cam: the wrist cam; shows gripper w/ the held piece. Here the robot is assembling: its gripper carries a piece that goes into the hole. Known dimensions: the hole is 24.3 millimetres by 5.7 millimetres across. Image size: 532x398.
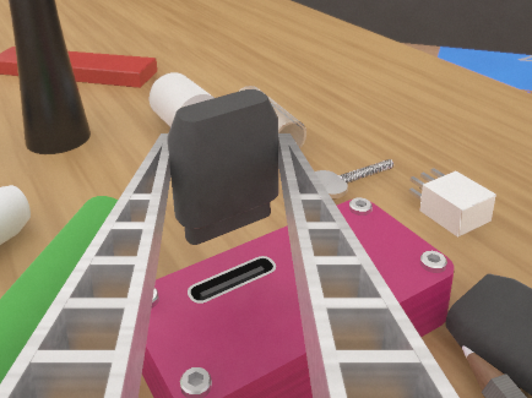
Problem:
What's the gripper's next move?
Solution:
It's lined up and straight, so slide it straight in.

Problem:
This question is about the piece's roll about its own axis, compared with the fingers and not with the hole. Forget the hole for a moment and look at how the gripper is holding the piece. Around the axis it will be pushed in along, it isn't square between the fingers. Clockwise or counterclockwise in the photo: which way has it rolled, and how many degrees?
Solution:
counterclockwise, 29 degrees

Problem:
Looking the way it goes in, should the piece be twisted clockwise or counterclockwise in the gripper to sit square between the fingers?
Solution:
It should be twisted clockwise in the gripper.
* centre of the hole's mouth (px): (232, 278)
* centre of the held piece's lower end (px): (229, 225)
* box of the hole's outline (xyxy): [191, 258, 272, 300]
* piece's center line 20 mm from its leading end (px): (225, 159)
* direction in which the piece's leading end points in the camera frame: [0.04, 0.91, 0.42]
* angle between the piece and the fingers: 89 deg
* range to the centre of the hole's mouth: 16.4 cm
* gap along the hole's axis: 17.7 mm
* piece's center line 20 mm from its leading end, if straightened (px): (225, 159)
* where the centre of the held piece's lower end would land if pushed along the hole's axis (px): (231, 278)
